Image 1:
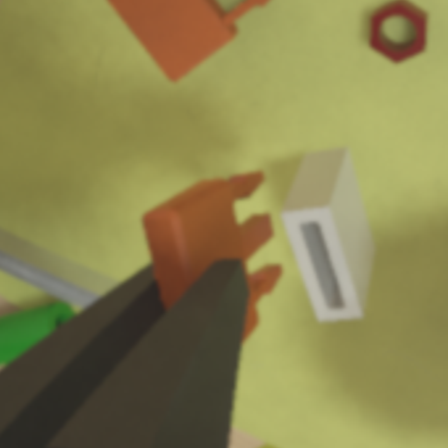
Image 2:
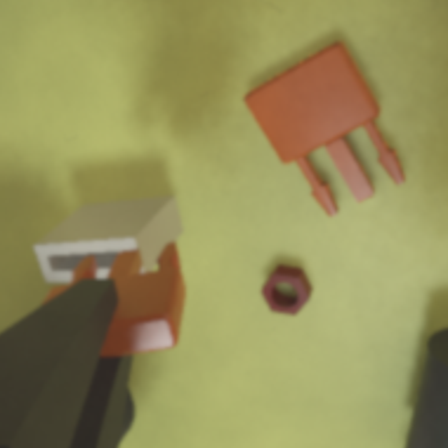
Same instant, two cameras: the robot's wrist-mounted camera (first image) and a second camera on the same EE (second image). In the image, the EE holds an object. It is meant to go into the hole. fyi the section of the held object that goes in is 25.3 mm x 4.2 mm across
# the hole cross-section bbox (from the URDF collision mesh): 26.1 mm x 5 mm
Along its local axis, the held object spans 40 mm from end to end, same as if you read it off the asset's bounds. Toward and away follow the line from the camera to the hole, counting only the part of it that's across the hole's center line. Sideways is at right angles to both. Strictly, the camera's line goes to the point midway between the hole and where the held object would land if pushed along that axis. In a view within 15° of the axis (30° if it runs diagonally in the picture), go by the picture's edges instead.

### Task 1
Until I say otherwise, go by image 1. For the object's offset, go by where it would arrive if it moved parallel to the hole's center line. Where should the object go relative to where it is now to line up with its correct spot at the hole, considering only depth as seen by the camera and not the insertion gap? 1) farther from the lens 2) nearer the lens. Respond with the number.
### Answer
1

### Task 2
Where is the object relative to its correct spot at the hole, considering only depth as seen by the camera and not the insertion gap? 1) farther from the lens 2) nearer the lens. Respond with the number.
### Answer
2

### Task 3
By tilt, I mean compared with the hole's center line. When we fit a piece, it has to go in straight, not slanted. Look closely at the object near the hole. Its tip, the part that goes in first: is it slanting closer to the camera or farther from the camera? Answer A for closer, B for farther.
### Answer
B

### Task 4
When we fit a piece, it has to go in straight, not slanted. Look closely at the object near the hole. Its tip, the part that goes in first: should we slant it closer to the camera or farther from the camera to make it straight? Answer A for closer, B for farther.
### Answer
A

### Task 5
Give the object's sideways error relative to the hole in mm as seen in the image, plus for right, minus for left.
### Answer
-15.5 mm

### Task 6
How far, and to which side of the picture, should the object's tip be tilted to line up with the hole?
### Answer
10.7° to the left

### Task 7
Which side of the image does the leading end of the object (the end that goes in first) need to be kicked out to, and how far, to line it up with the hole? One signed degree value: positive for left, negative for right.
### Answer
10.7°

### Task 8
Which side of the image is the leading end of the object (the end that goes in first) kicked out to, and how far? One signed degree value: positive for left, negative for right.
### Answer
-10.7°

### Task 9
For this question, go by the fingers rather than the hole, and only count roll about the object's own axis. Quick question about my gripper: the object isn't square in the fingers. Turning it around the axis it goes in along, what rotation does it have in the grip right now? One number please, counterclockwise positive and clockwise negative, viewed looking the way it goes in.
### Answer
2.9°
